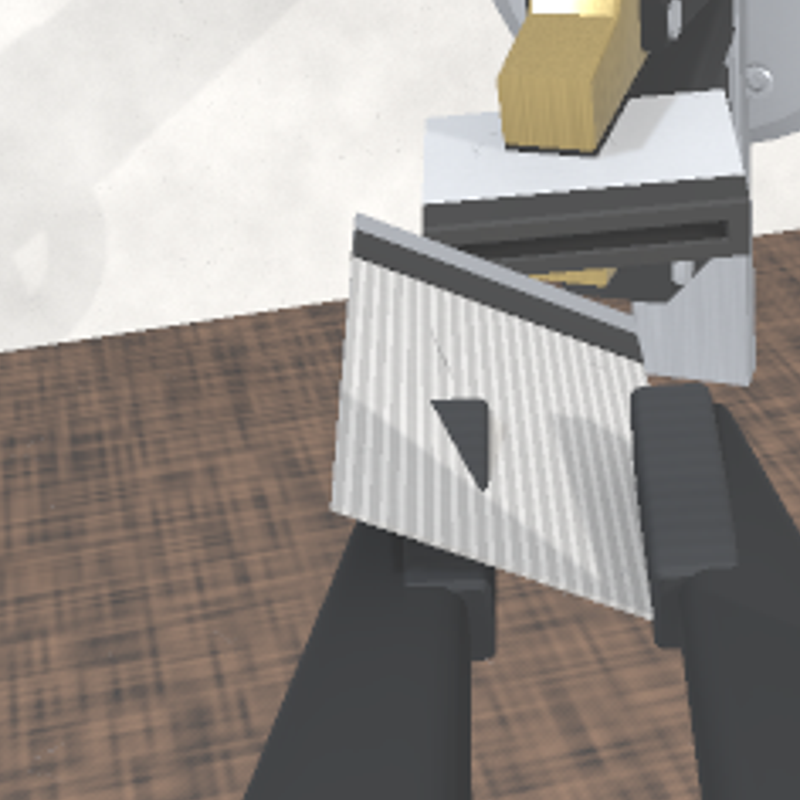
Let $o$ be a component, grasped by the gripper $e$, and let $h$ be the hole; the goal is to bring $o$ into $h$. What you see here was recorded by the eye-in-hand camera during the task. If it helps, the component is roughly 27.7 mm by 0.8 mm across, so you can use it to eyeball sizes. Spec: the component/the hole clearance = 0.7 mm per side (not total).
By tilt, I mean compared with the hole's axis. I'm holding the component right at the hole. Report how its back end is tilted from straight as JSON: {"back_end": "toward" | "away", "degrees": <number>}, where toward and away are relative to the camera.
{"back_end": "toward", "degrees": 10}
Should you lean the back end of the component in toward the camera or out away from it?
away
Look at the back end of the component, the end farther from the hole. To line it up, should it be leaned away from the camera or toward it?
Away
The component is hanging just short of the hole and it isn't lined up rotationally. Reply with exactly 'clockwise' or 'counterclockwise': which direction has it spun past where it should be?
clockwise
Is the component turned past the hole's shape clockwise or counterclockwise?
clockwise
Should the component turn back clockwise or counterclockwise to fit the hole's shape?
counterclockwise
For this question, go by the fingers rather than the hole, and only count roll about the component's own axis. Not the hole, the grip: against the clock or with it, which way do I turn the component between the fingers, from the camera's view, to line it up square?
against
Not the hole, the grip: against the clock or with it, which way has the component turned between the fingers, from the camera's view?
with
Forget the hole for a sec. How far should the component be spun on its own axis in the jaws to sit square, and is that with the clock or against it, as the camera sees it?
27 degrees against the clock
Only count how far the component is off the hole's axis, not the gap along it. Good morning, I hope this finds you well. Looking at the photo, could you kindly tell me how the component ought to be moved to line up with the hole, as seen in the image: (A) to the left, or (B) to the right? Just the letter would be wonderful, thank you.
B
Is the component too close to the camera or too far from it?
Too close
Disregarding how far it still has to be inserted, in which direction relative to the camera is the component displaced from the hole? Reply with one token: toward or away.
toward
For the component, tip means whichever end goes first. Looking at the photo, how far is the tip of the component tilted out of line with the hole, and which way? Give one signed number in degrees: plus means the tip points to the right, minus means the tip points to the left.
-2°
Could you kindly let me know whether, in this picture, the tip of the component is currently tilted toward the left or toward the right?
The tip is tilted toward the left.
